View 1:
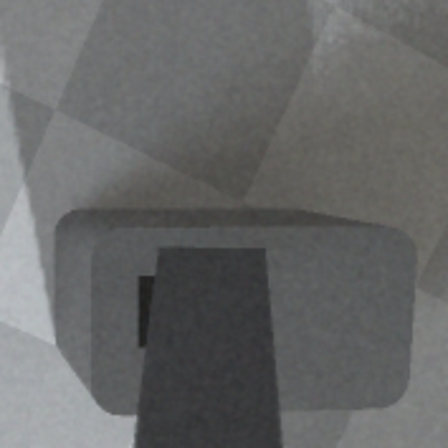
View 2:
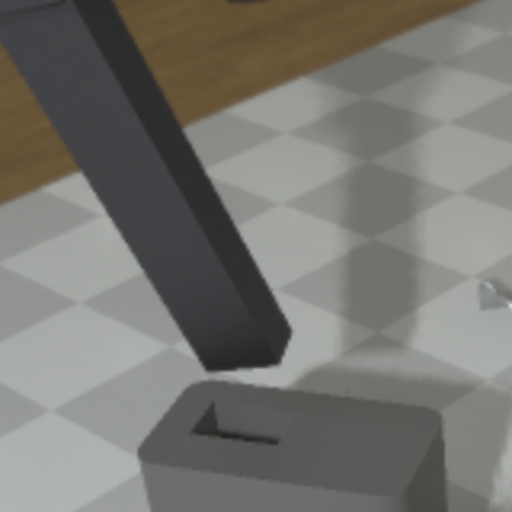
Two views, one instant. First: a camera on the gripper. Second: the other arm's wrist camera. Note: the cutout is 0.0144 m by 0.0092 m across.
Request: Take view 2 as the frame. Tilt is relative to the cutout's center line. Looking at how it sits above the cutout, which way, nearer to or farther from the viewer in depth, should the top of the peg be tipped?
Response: Away from the viewer
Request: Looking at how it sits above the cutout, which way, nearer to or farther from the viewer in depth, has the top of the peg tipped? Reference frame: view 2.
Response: Toward the viewer
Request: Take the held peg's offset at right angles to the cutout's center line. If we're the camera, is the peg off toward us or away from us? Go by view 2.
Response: away from us
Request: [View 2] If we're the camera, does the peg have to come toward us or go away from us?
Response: toward us
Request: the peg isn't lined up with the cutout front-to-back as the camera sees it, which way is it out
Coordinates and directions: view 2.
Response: back, away from the camera
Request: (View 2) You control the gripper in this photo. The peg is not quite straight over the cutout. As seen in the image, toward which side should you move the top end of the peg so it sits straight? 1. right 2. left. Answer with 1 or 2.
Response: 1
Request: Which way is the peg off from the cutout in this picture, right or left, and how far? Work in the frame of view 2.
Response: Right, 2.7 mm
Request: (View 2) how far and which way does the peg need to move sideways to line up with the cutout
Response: 2.7 mm left
